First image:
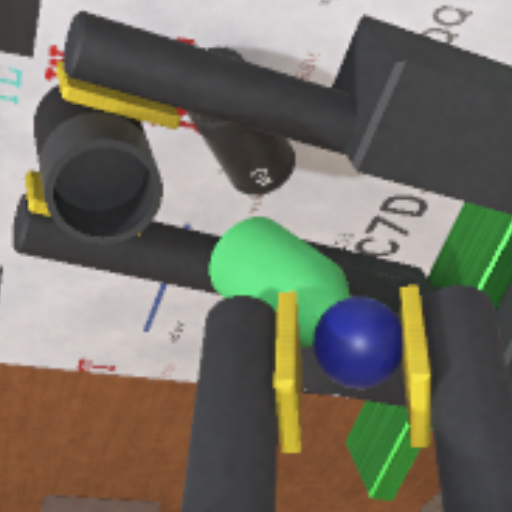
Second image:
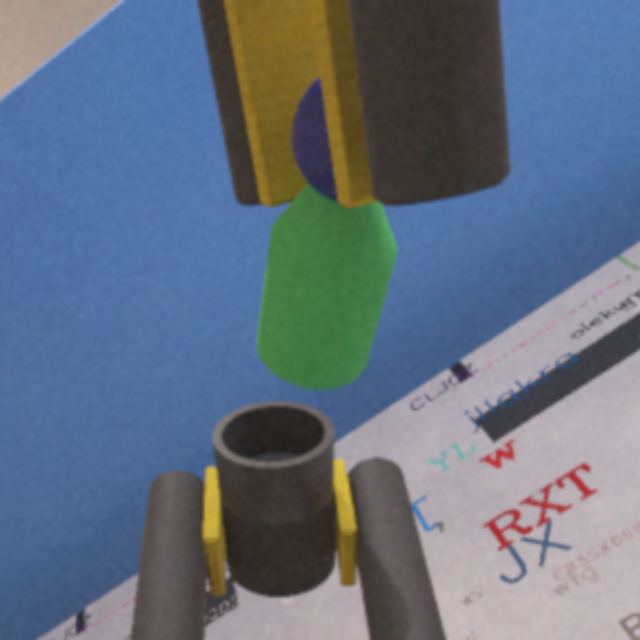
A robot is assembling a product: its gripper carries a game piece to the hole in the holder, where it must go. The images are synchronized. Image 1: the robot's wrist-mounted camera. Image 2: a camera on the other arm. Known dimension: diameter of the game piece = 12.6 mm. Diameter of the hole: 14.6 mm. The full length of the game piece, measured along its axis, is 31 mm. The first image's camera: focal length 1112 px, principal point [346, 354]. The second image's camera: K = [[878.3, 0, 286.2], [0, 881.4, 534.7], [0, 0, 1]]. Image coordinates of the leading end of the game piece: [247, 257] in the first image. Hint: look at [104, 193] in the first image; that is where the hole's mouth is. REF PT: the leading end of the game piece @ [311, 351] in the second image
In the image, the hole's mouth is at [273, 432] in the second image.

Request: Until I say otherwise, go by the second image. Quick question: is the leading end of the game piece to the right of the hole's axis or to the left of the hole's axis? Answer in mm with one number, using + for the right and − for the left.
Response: 5

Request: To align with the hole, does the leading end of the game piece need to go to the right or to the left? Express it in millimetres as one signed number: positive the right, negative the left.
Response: -5

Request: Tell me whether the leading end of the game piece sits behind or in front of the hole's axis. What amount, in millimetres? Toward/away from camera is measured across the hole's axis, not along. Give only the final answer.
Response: in front, 16 mm

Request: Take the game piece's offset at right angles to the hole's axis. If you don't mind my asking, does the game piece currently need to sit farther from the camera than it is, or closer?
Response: farther

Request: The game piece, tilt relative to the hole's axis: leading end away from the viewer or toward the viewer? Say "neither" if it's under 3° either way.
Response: away
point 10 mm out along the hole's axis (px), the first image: [113, 225]
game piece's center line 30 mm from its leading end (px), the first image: [380, 359]
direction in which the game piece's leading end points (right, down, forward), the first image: [-0.59, -0.46, 0.67]
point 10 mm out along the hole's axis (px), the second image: [269, 368]
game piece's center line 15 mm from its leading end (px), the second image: [334, 238]
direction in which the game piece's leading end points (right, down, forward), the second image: [-0.13, 0.56, 0.82]
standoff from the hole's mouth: 21 mm
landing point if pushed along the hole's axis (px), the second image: [316, 499]
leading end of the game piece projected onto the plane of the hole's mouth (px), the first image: [218, 189]
